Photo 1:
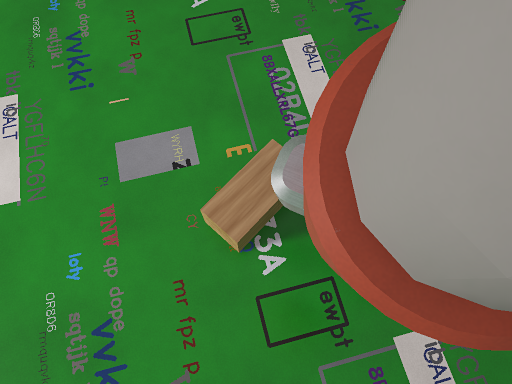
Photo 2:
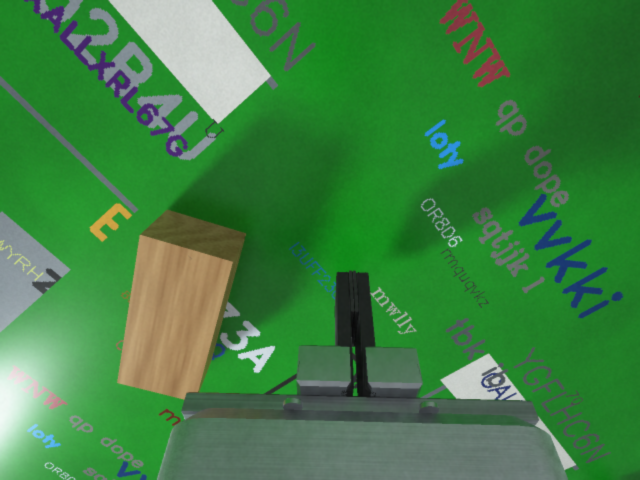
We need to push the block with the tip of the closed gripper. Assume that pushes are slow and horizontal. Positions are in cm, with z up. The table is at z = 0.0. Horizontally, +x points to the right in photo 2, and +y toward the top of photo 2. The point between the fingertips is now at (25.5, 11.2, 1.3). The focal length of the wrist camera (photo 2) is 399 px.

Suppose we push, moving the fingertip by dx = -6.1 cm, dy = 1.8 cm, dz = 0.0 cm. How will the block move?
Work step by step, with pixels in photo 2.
The push goes from (350, 289) to (175, 243).
In photo 2, it goes mostly left.
The center of mass is at (181, 308).
The push's line passes above the center of mass.
Pushing left, above the center of mass, turns it counterclockwise.
Answer: It slides, and turns counterclockwise by about 35° (seen from above).
